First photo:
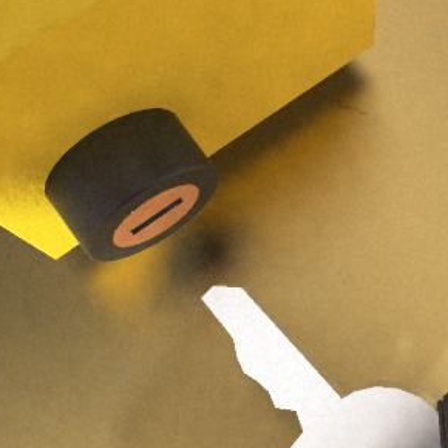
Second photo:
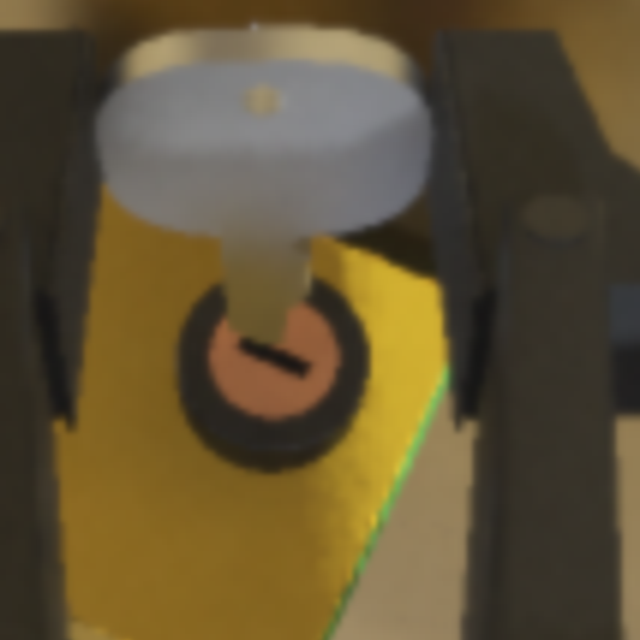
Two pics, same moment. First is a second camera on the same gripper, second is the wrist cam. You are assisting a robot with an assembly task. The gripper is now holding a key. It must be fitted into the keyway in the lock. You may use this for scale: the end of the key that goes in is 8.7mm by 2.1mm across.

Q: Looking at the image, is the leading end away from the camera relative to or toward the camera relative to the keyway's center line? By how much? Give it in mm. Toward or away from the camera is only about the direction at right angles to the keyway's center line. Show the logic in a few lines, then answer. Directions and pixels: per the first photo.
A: The first photo: leading end at (210, 290), keyway at (156, 216)
The second photo: leading end at (271, 333), keyway at (273, 356)
Let g be the gap along the axis, d the offset away from the first photo's camera, and s the offset to the right in the first photo
s ≈ -0.2 mm
In the first photo it looks 13.0 mm out along the axis: 0.94 g + 0.34 d = 13.0
In the second photo it looks 2.4 mm out along the axis: 0.3 g + 0.9 d + 0.33 s = 2.4
Solving: g = 14.6 mm, d = -2.1 mm
Answer: Toward, 2.1 mm

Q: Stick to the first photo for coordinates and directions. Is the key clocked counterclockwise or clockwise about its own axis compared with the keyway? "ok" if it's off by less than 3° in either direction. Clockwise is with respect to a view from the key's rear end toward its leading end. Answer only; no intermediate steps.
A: Counterclockwise

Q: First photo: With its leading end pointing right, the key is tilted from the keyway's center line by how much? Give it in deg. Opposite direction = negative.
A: -6

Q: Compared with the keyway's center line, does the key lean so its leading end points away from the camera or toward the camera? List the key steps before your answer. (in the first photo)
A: If it were straight, the key would be seen about 76° from end-on
It's seen about 82° from end-on
Its rear end leans 82 - 76 = 6° away from the camera, so its leading end points toward the camera
Answer: Toward
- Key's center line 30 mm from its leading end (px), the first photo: (349, 445)
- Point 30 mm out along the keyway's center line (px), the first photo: (274, 376)
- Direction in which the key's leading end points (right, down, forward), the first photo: [-0.68, -0.74, 0.05]
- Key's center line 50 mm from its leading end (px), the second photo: (261, 56)
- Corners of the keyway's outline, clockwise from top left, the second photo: (243, 332), (313, 363), (304, 380), (234, 349)
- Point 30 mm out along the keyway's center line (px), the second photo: (284, 265)
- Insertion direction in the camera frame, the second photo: [-0.03, 0.45, 0.89]
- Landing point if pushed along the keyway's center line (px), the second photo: (267, 372)
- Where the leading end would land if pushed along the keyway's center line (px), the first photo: (153, 212)

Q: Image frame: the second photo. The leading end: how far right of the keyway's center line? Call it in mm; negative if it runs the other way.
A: -0.6
